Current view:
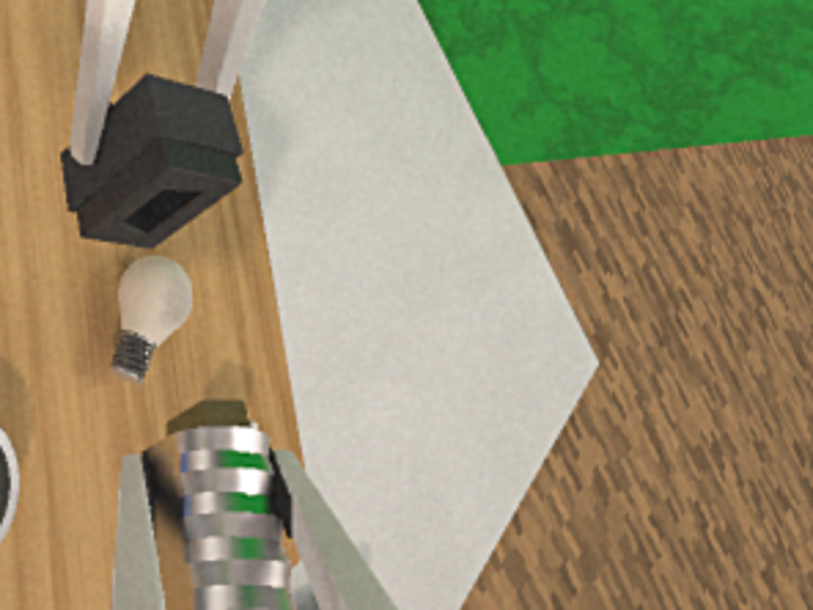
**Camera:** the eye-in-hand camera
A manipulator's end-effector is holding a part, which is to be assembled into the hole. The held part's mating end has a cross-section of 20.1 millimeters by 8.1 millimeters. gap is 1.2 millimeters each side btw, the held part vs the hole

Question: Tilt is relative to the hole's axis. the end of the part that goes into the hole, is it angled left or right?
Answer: right
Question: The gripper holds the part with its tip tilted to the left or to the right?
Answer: The tip is tilted to the right.
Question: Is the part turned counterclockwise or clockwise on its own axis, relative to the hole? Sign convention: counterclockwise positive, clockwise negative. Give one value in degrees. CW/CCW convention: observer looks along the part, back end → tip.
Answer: 9
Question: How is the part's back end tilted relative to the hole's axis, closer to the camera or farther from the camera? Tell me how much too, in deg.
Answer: Closer, 2°
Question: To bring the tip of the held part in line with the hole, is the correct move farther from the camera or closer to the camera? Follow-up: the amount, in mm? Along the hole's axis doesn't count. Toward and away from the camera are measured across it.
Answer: Farther, 1 mm
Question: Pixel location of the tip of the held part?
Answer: [201, 413]
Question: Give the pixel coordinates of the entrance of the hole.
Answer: [159, 212]
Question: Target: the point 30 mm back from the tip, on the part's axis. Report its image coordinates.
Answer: [222, 598]
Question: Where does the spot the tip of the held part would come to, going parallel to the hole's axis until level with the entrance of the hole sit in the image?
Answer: [158, 210]
